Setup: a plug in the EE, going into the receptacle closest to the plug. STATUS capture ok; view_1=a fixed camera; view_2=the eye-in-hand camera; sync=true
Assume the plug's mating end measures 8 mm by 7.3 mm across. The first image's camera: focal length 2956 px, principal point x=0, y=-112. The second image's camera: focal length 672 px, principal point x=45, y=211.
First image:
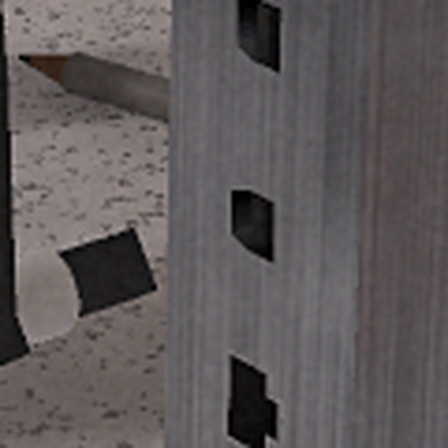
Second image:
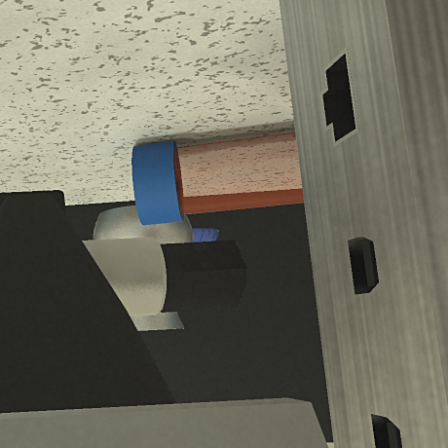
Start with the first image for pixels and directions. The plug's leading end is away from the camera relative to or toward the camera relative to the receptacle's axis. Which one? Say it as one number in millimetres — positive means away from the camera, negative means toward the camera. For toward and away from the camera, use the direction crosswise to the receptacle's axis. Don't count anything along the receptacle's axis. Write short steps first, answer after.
The first image: tip at x=132, y=265, receptacle at x=252, y=222
The second image: tip at x=236, y=270, receptacle at x=363, y=264
Let g be the gap along the axis, d the offset away from the first image's camera, and s the offset downward in the first image
s ≈ -0.6 mm
In the first image it looks 15.6 mm out along the axis: 0.78 g + 0.62 d = 15.6
In the second image it looks 16.9 mm out along the axis: 0.9 g - 0.34 d + 0.28 s = 16.9
Solving: g = 19.3 mm, d = 0.9 mm
Answer: 0.9
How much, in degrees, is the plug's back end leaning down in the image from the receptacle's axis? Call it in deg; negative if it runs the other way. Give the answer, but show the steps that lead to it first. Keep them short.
Tip at x=132, y=265
10 mm back along its center line: x=66, y=286
If it were straight, that would be at x=69, y=289
The difference has a component of 3.9 px up in the image
At about 8.37 px/mm, that's 3.9 / 8.37 = 0.5 mm
Its back end leans asin(0.5 / 10) = 3° that way, so its tip points down in the image
Answer: -3
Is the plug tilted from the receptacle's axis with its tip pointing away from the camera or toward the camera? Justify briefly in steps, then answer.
Tip at x=132, y=265
10 mm back along its center line: x=66, y=286
If it were straight, that would be at x=69, y=289
The difference has a component of 2.0 px away from the camera
At about 4.74 px/mm, that's 2.0 / 4.74 = 0.4 mm
Its back end leans asin(0.4 / 10) = 2° that way, so its tip points toward the camera
Answer: toward
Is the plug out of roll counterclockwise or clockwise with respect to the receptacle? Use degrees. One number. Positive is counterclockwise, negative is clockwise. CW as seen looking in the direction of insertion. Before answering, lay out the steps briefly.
Across its tip, its midline runs from x=121, y=234 to x=143, y=296
Matched to the receptacle, that would run from x=133, y=235 to x=131, y=294
So it's rolled about 36° counterclockwise
Answer: 36
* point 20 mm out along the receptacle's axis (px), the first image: x=133, y=269
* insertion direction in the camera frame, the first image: [0.78, -0.22, 0.59]
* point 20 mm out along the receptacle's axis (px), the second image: x=230, y=271
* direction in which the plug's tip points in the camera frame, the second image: [1.00, -0.05, 0.09]
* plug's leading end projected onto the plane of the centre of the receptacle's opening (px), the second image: x=366, y=264
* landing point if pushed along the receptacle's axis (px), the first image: x=247, y=220
